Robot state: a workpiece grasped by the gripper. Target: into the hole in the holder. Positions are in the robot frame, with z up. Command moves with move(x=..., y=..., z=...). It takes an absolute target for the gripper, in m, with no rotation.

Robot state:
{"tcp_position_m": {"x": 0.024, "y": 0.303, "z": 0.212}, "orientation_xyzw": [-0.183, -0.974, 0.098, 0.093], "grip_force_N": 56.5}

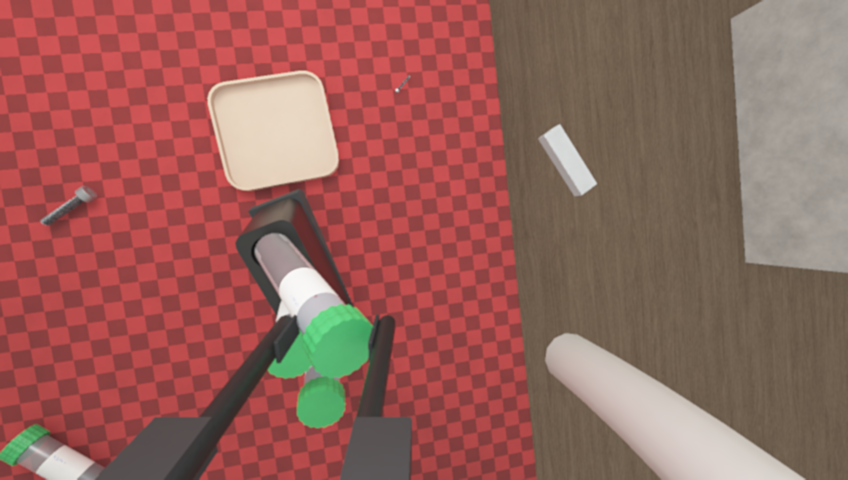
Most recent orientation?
[-0.183, -0.974, 0.098, 0.093]
